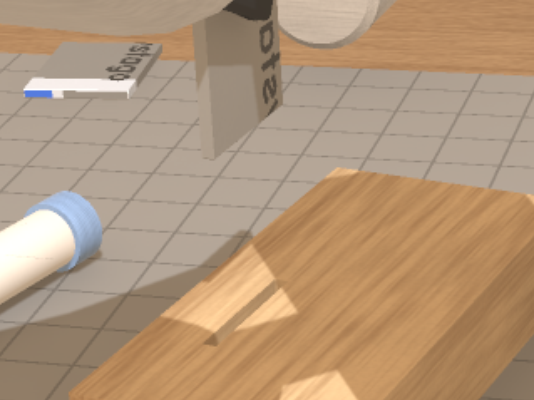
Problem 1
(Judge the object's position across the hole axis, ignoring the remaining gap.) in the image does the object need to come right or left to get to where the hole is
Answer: left

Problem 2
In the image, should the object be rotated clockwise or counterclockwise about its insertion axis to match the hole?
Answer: clockwise

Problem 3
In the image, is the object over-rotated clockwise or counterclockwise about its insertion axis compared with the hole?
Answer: counterclockwise

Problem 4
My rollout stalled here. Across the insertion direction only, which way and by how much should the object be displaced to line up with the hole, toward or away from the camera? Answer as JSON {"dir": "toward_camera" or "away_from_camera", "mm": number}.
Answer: {"dir": "toward_camera", "mm": 3}

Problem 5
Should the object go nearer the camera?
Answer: Yes

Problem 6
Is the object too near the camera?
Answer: No
